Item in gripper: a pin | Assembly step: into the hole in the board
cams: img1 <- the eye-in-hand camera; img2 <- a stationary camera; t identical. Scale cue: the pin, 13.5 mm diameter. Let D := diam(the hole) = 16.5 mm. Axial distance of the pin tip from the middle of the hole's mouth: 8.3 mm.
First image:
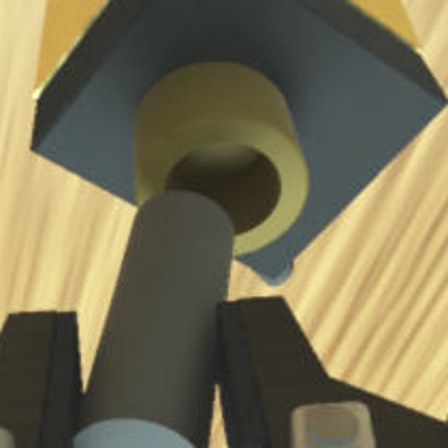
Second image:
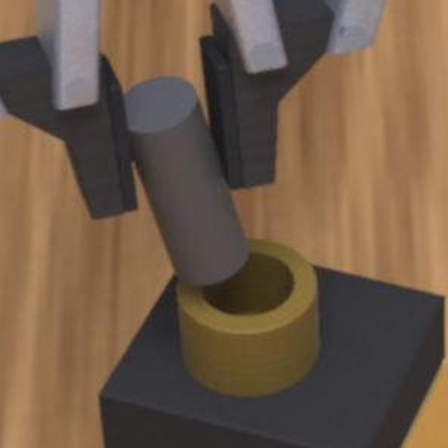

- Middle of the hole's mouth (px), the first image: (222, 191)
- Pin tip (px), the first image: (183, 233)
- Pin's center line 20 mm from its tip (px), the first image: (160, 346)
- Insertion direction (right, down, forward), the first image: [-0.08, -0.51, 0.86]
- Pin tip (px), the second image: (210, 256)
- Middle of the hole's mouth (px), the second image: (247, 283)
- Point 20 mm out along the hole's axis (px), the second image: (242, 197)
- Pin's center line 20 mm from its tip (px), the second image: (181, 173)
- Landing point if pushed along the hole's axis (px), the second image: (213, 291)
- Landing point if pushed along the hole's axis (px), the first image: (179, 194)
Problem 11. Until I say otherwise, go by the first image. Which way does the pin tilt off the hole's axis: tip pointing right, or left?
Right
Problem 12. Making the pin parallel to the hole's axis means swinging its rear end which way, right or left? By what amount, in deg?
Right, 11°
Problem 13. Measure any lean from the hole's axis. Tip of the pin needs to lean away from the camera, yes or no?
No
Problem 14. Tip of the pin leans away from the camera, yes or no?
Yes
